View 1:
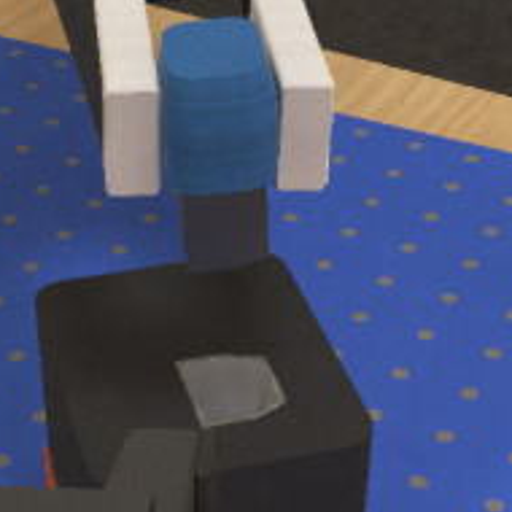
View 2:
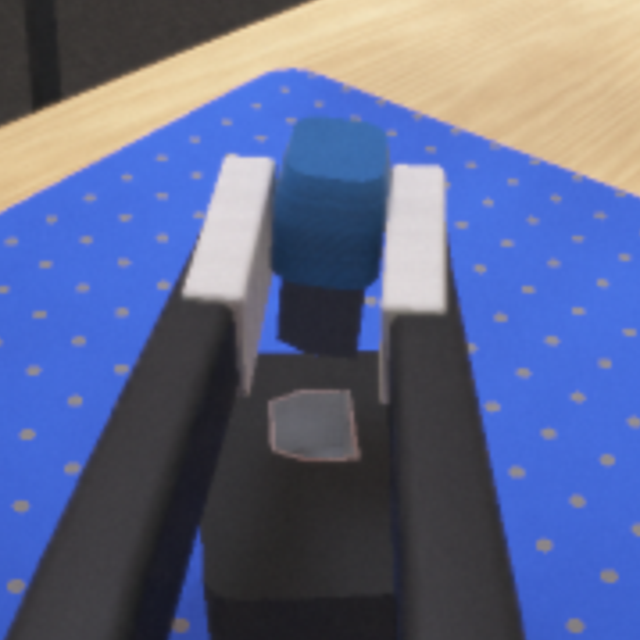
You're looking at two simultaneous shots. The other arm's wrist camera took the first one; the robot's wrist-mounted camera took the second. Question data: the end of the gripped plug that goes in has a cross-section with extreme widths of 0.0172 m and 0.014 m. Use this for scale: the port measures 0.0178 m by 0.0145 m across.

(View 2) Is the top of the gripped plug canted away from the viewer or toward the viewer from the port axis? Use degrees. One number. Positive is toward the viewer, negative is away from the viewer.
-1

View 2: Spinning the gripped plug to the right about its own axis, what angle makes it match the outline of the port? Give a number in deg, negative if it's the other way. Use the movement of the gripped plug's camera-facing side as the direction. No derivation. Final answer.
9

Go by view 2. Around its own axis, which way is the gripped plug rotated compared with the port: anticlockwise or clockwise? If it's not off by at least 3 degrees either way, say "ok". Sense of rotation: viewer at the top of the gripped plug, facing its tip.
clockwise

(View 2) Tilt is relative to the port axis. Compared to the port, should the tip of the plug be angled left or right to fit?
Right.

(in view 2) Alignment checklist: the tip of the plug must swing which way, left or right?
right

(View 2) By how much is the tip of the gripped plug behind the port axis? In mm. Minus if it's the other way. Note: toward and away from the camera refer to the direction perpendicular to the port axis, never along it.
-4

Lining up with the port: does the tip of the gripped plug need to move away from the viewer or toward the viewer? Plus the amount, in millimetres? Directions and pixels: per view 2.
4 mm away
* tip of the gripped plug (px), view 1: (223, 240)
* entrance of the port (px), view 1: (232, 386)
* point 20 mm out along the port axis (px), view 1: (233, 296)
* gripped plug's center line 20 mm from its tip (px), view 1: (218, 137)
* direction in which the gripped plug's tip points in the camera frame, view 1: [0.06, 0.73, 0.68]
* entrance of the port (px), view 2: (312, 424)
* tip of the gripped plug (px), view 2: (319, 324)
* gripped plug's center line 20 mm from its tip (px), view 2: (329, 230)
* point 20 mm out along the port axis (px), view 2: (313, 347)
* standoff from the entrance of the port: 29 mm
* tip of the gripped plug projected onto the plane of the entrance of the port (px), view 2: (317, 439)
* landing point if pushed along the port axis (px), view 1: (222, 374)

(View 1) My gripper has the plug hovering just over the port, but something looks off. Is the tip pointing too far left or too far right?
Too far right.

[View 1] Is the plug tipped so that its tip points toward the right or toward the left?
Its tip points toward the right.
